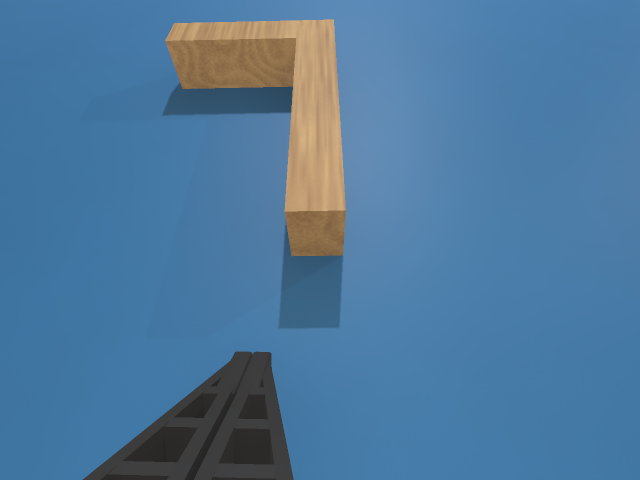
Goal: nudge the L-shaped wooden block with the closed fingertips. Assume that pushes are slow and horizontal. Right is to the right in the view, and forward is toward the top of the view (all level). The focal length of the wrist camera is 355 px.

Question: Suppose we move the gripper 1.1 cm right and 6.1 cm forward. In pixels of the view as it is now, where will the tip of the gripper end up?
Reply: [293, 221]

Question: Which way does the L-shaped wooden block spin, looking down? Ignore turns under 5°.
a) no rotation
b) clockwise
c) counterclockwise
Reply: a

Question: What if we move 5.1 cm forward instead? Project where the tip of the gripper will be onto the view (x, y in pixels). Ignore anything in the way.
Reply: [266, 241]

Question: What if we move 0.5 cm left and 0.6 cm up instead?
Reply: [235, 358]

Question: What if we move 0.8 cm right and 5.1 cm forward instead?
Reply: [286, 240]
